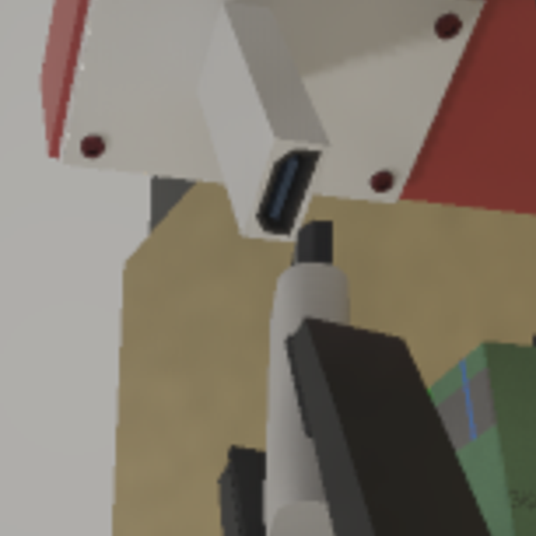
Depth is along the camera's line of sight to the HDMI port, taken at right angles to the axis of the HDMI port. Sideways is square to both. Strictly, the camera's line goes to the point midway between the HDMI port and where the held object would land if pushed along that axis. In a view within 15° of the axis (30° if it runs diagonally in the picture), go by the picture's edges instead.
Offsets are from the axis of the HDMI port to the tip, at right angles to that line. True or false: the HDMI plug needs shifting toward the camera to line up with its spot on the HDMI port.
False

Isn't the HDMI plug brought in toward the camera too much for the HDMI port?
Yes

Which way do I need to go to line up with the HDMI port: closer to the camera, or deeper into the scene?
Deeper into the scene.

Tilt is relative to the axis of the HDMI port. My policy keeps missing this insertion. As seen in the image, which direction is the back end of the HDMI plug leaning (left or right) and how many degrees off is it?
Left, 14.3 degrees

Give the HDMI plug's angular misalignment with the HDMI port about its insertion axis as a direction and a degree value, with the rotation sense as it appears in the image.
anticlockwise 10.9 deg

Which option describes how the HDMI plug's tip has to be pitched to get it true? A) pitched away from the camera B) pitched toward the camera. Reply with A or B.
A

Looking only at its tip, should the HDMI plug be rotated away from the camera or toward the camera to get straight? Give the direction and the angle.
Away from the camera, 3.9°
